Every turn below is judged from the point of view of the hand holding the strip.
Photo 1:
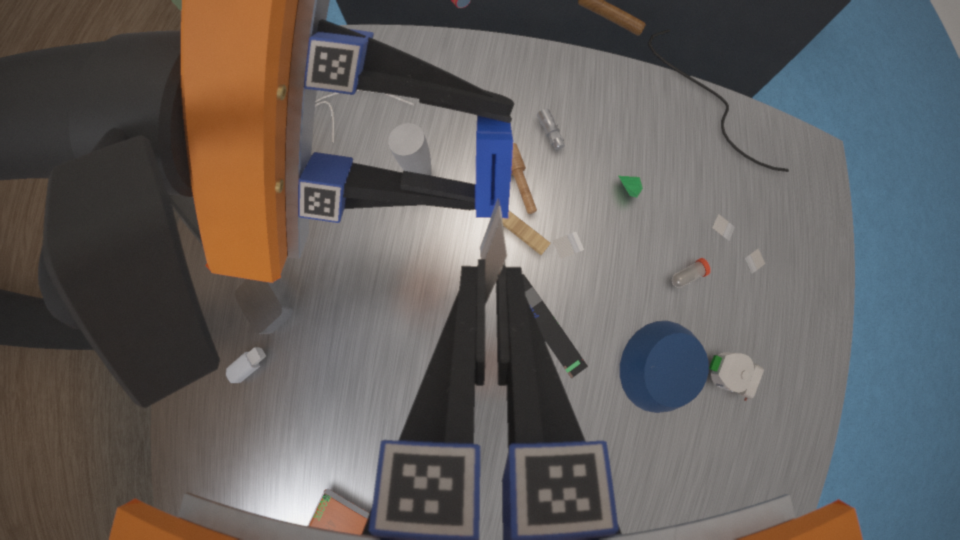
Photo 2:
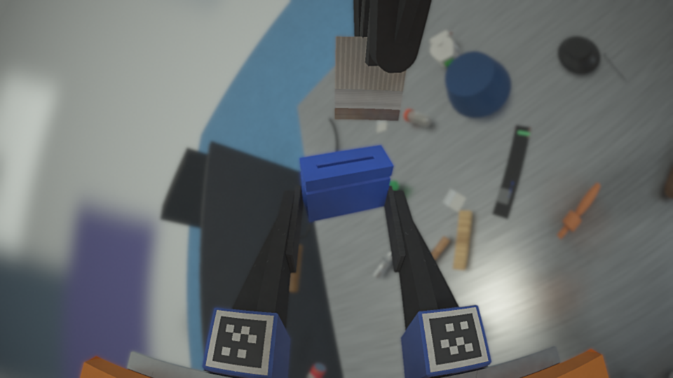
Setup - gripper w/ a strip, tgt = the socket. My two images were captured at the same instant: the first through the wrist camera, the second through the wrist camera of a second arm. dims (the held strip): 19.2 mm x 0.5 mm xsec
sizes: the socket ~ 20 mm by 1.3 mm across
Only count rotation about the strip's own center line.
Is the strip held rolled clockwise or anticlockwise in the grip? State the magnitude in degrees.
15° clockwise
